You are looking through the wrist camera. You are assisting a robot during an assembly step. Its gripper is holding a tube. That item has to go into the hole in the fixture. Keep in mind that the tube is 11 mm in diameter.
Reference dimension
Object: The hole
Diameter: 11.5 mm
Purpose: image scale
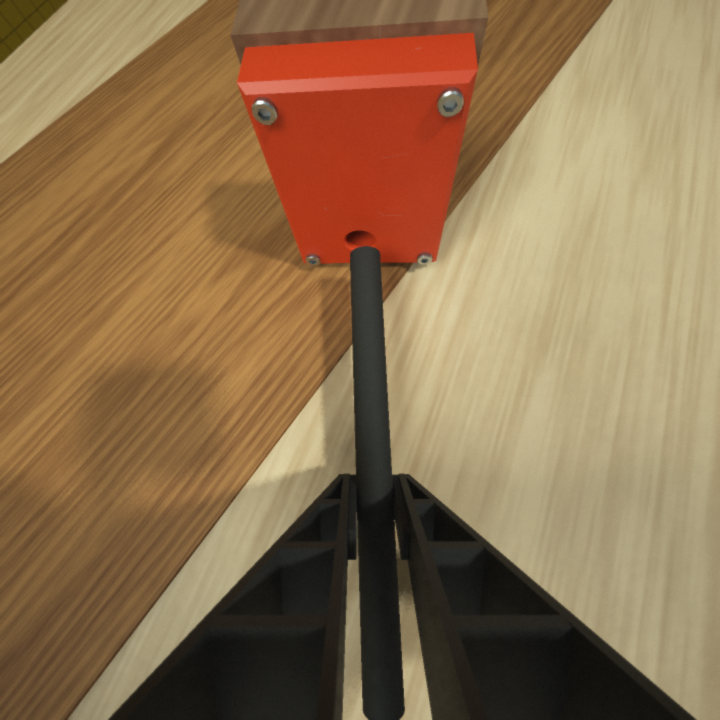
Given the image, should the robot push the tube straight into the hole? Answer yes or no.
No. Swing the tube's tail end 4° left and 4° closer to the camera, pivoting on its leading end. Shift the tube 2.1 mm left and 6.4 mm farther from the camera. Then slide it straight in.

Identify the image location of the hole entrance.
x=360, y=241

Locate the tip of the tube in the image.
x=365, y=254

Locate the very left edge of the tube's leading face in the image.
x=349, y=255

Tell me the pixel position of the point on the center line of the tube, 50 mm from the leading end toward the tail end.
x=370, y=391

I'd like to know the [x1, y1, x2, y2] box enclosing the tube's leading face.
[349, 246, 380, 262]

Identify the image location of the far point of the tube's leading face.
x=364, y=262

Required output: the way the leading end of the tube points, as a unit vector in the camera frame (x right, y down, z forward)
[-0.03, -0.96, 0.27]

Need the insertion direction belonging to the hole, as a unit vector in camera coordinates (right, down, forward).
[0.04, -0.94, 0.34]

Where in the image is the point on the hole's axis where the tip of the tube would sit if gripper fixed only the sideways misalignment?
x=359, y=264

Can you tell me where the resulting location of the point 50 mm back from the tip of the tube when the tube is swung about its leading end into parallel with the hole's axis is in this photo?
x=359, y=388

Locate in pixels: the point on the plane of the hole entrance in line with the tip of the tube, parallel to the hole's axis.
x=366, y=230
